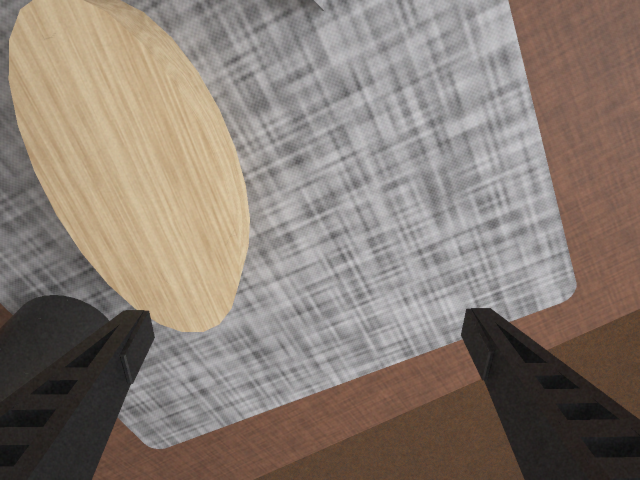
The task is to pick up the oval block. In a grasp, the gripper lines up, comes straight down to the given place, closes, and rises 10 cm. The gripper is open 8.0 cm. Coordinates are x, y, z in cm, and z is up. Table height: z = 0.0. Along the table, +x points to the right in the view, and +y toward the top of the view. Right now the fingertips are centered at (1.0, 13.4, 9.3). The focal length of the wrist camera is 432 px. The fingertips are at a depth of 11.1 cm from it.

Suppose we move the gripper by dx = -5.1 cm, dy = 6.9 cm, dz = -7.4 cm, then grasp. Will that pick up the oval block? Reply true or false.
false

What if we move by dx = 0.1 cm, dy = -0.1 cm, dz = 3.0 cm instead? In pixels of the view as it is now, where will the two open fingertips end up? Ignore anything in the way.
(108, 423) and (514, 418)

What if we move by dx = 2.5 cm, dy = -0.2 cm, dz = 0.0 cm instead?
(251, 329) and (556, 327)
